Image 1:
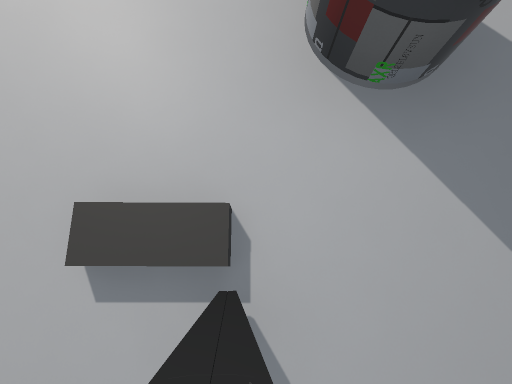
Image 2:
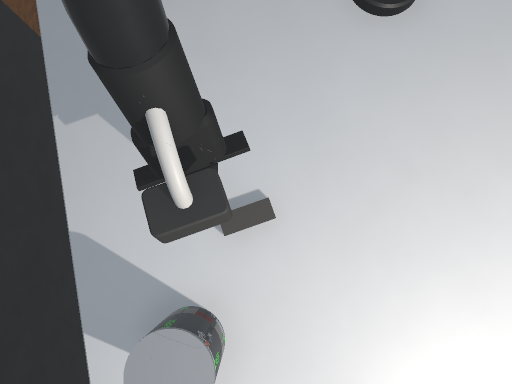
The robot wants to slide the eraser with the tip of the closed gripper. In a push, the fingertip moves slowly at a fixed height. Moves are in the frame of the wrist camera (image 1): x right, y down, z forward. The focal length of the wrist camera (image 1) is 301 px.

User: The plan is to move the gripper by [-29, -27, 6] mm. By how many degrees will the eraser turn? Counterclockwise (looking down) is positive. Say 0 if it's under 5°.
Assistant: 18

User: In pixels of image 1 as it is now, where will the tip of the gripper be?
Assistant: [156, 234]

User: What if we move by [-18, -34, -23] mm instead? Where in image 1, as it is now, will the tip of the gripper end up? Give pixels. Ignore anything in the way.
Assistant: [163, 226]

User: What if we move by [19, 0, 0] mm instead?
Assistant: [278, 307]
